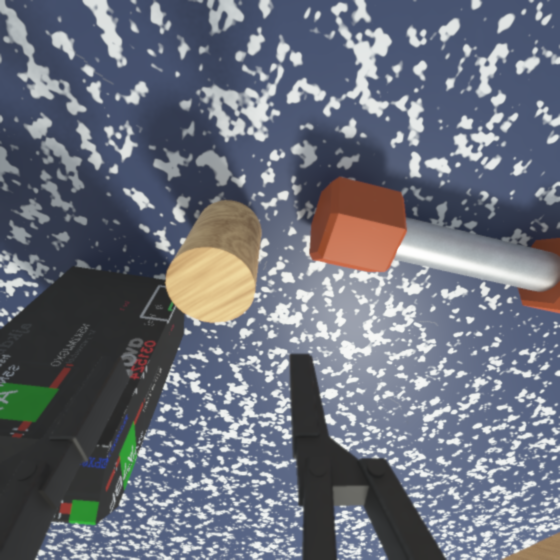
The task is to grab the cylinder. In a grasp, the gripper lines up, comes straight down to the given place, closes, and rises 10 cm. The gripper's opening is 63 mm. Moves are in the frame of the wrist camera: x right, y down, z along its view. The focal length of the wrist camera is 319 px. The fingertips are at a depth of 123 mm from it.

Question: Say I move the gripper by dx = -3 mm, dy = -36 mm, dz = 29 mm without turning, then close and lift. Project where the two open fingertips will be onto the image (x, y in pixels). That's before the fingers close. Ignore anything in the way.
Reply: [148, 276] and [280, 274]

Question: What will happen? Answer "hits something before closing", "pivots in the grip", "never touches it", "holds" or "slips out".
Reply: holds
